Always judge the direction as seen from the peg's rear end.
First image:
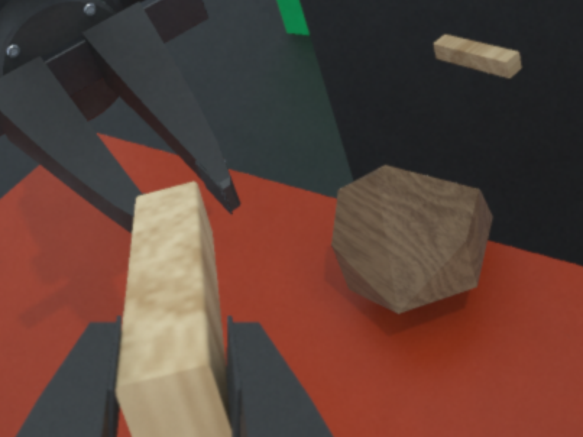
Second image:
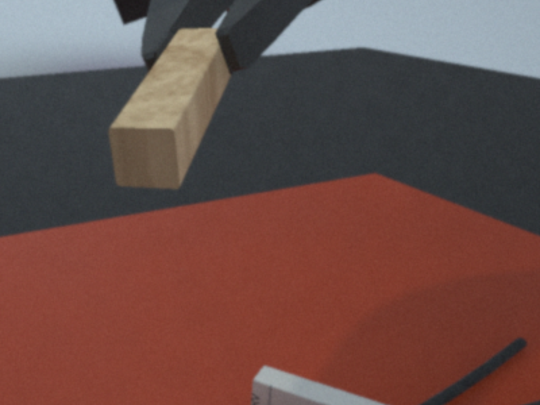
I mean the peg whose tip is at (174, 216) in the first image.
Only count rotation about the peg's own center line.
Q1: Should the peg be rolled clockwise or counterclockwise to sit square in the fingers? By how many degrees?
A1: clockwise, 16 degrees
